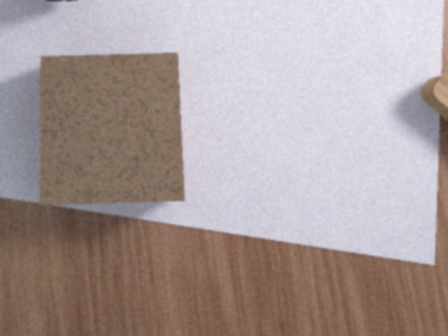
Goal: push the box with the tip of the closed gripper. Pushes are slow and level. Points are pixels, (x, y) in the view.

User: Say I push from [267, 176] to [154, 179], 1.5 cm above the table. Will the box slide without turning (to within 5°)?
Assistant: No
